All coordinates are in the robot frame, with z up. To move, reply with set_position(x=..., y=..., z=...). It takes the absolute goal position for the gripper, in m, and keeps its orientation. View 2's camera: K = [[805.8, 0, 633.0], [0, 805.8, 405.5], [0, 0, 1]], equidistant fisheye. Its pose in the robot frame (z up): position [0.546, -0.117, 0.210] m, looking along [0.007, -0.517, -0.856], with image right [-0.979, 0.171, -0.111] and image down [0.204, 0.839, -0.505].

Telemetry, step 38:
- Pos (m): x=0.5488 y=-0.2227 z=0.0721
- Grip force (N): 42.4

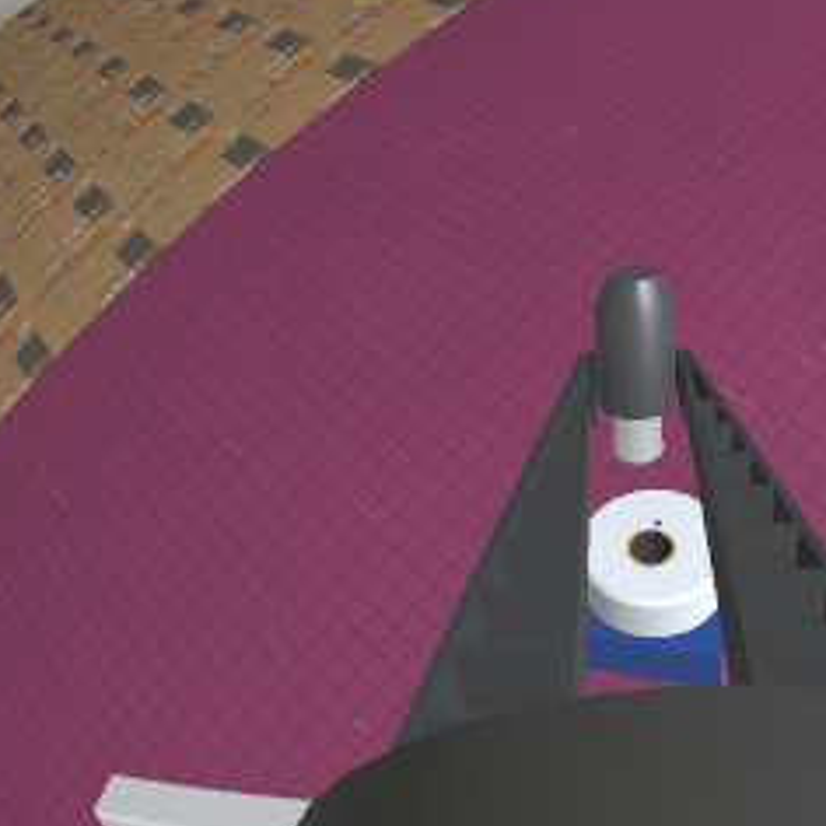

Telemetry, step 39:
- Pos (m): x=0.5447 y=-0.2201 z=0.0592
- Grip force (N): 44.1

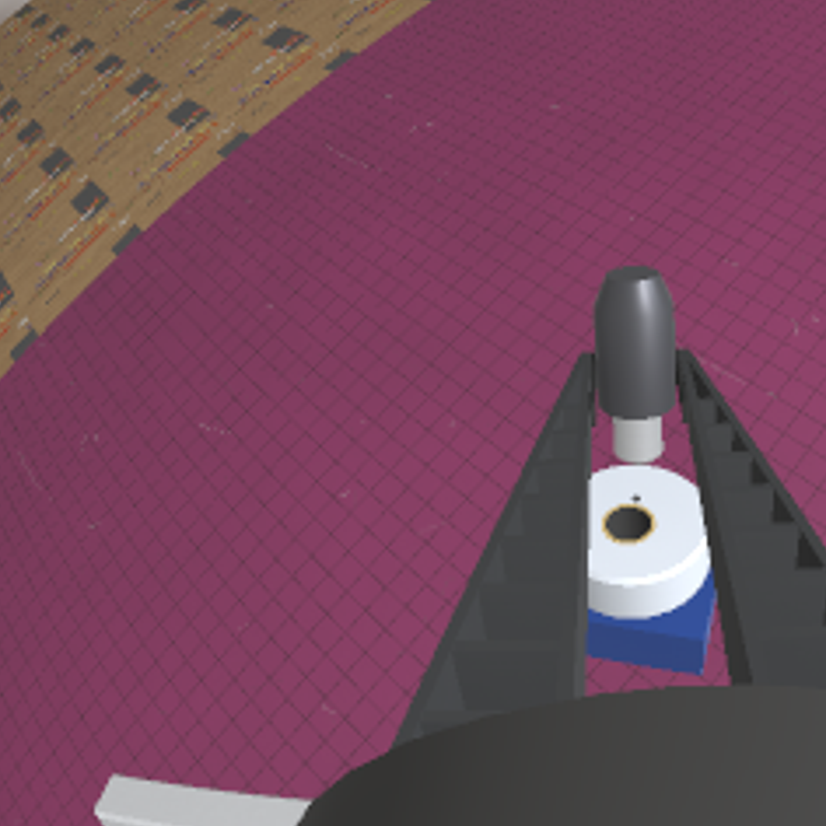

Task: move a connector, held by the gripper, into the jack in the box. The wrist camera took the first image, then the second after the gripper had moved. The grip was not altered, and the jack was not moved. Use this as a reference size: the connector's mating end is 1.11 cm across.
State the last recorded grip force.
44.1 N
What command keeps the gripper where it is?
set_position(x=0.5447, y=-0.2201, z=0.0592)
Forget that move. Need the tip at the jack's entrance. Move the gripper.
set_position(x=0.5509, y=-0.2129, z=0.0380)
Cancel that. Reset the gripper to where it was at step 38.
set_position(x=0.5488, y=-0.2227, z=0.0721)
